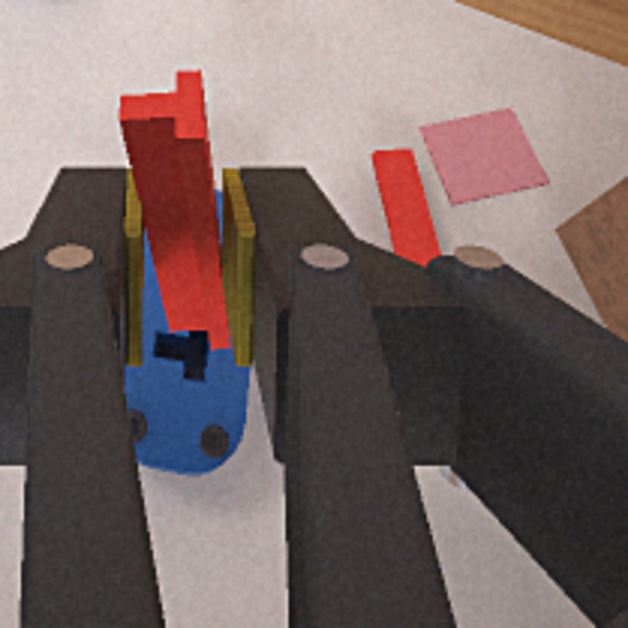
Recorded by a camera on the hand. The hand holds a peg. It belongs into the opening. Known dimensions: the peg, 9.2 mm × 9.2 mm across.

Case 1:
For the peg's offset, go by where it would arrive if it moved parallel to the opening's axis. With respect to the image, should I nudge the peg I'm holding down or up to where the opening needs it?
up

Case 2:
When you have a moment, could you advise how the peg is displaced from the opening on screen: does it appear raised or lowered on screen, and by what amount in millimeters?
Lowered, 2.0 mm
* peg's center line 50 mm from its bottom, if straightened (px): (214, 223)
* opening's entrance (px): (181, 347)
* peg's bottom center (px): (199, 319)
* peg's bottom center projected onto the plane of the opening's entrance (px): (192, 358)
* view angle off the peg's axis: 23.6°
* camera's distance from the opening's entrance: 17.5 cm
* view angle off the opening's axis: 9.0°

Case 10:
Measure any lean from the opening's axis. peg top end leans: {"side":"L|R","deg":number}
{"side":"L","deg":5.8}

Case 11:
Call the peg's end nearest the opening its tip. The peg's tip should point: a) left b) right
a

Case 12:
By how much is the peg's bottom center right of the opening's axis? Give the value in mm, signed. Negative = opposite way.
2.0

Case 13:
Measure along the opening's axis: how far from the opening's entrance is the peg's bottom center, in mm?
Can't tell exactly when looking along the axis: roughly 27 to 45 mm. A look from the side would help.

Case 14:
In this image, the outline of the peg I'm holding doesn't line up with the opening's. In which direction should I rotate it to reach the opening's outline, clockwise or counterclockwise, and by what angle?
Clockwise, 9.4°.

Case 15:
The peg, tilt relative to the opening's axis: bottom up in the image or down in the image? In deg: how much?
down, 12.7°

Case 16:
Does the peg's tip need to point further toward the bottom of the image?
No

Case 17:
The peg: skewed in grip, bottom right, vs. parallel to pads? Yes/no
yes
